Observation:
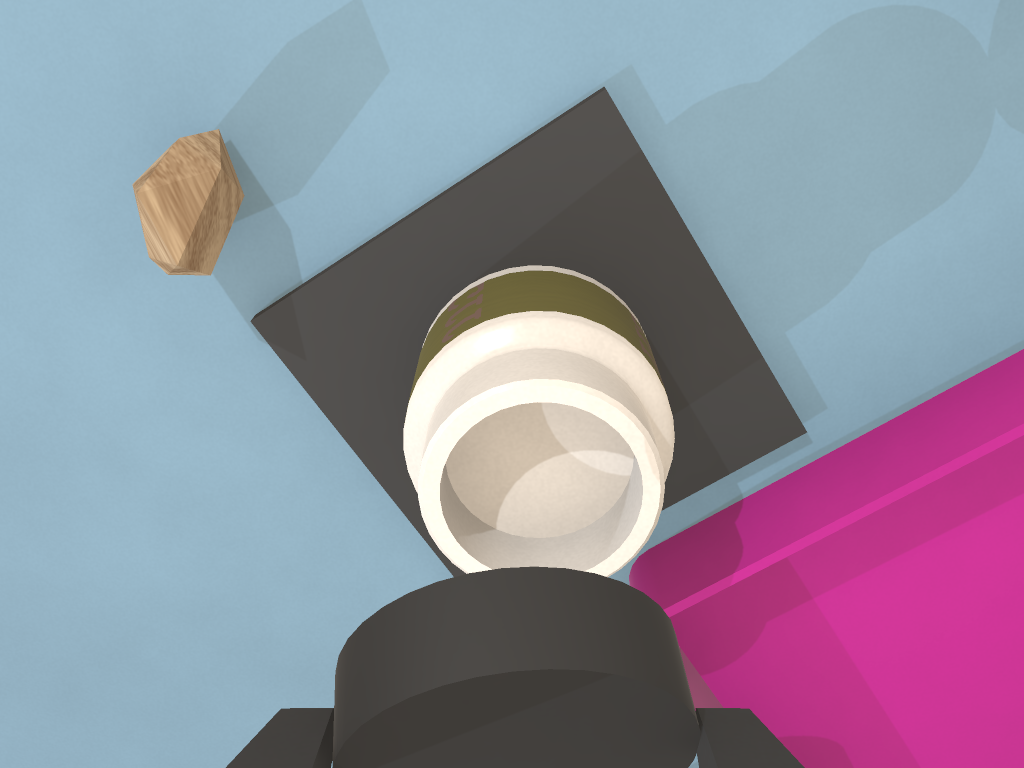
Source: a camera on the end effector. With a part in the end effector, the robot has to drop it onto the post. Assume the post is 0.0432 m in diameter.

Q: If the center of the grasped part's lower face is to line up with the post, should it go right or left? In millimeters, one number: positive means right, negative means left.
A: +5.7

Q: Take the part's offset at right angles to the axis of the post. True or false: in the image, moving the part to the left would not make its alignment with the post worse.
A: False

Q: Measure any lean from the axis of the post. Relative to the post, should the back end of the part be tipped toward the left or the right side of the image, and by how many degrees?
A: Toward the left side, 5 degrees

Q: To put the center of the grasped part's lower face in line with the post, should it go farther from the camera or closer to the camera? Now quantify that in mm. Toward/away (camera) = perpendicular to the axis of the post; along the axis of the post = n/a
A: 7.7 mm closer

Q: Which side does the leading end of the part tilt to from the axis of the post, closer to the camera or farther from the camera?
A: Closer

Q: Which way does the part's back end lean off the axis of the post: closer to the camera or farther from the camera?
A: Farther

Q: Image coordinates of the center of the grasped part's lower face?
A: (508, 666)

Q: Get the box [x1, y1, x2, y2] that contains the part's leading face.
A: [335, 565, 675, 747]

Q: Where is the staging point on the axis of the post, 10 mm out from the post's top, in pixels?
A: (542, 525)

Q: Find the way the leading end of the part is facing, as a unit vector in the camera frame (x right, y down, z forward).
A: [-0.10, -0.69, 0.72]

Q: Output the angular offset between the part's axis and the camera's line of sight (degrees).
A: 60

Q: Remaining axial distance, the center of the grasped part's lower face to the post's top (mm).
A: 35.9 mm

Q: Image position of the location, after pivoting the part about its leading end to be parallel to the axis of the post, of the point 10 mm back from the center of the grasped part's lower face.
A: (507, 716)

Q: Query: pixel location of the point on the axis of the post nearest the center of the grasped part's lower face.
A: (547, 622)

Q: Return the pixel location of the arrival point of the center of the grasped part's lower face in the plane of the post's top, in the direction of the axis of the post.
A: (509, 533)

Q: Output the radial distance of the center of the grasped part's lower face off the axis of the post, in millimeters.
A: 9.6
